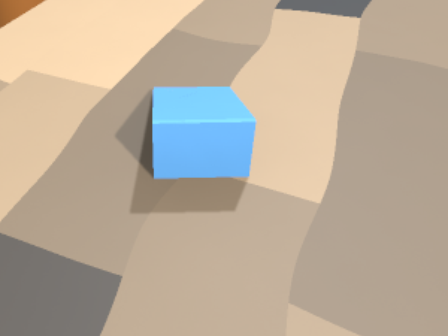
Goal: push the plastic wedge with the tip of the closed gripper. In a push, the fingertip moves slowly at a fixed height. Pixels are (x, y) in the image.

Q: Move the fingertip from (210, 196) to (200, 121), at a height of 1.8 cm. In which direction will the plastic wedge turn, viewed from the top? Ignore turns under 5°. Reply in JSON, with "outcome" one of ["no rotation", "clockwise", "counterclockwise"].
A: {"outcome": "no rotation"}
